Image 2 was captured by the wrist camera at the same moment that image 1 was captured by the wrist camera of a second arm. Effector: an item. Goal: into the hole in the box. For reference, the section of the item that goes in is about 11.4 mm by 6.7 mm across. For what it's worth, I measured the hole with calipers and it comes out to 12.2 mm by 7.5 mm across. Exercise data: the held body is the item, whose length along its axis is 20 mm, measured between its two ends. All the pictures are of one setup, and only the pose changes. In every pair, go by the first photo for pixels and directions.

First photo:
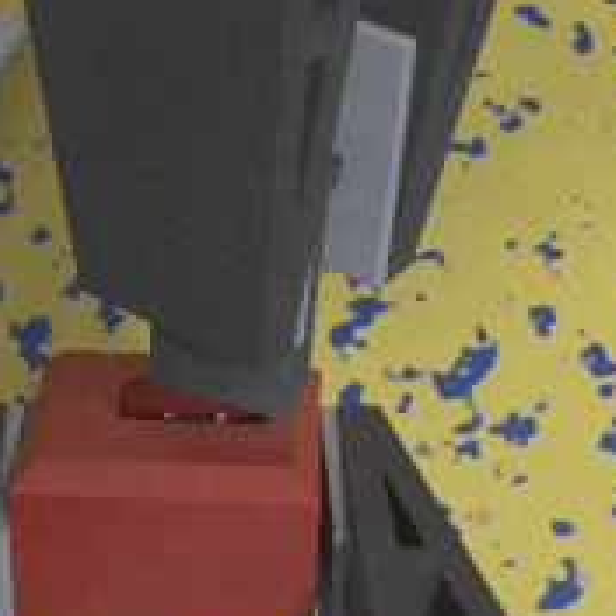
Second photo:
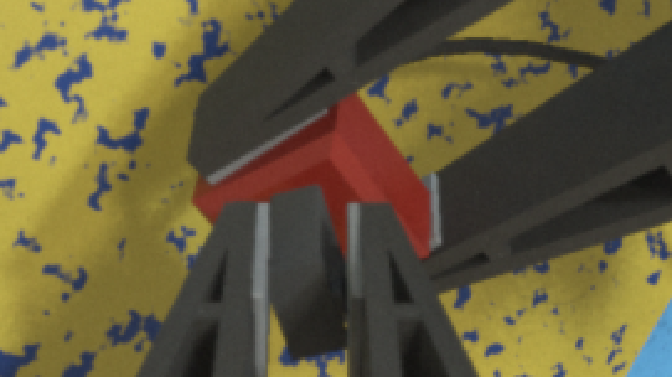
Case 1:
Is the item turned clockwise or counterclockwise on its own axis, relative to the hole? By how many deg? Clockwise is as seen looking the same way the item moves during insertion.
Clockwise, 18°
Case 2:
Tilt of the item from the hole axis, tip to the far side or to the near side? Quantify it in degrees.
Far side, 8°
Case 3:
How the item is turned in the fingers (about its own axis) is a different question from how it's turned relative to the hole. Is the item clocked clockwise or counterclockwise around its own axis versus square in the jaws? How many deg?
Counterclockwise, 16°
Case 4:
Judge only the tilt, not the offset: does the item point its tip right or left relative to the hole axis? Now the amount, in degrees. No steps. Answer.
Left, 3°
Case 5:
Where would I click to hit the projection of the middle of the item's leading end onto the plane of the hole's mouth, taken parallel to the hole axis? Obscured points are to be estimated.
(227, 423)
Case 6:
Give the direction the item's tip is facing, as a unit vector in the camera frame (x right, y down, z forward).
[-0.06, 0.79, 0.61]
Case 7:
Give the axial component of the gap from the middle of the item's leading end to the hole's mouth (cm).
0.37 cm

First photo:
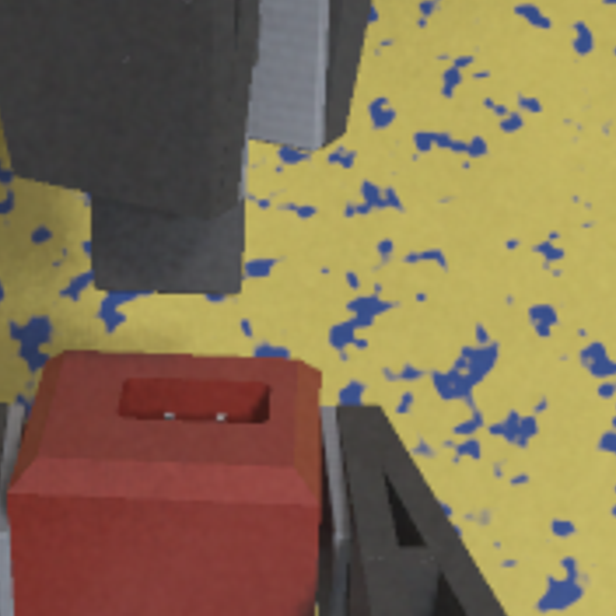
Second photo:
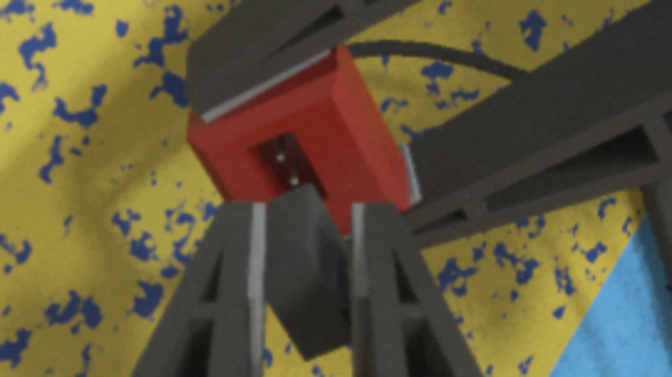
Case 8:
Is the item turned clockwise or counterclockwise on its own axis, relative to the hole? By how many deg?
0°
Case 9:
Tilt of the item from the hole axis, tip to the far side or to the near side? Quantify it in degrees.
0°
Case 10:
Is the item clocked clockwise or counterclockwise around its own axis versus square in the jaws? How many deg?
Counterclockwise, 27°
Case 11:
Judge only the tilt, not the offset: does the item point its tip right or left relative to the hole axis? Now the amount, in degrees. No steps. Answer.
0°
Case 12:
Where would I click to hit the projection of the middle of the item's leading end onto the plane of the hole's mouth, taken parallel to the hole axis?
(168, 410)
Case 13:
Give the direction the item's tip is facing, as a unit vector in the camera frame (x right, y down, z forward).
[-0.02, 0.87, 0.50]
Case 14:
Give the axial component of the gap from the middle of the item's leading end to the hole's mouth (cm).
1.16 cm

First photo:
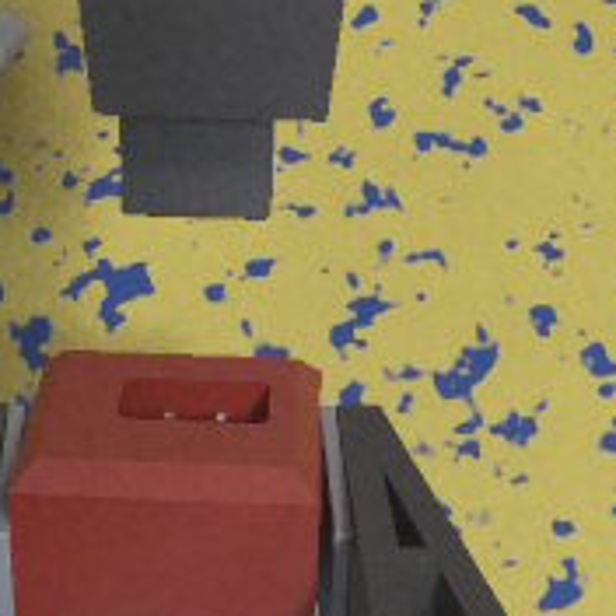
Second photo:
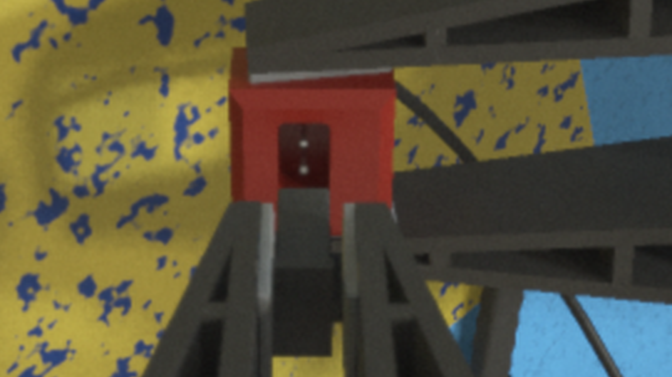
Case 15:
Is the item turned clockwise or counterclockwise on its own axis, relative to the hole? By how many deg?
0°
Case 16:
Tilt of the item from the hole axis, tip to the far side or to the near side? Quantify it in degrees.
0°
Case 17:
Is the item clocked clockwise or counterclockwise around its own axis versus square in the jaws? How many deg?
0°
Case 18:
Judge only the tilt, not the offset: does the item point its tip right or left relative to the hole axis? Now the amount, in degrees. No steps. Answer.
0°
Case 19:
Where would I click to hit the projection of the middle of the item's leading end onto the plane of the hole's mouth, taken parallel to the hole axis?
(195, 399)
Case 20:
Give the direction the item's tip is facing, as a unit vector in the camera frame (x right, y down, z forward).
[-0.02, 0.87, 0.50]
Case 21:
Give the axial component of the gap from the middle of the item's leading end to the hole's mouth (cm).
1.70 cm
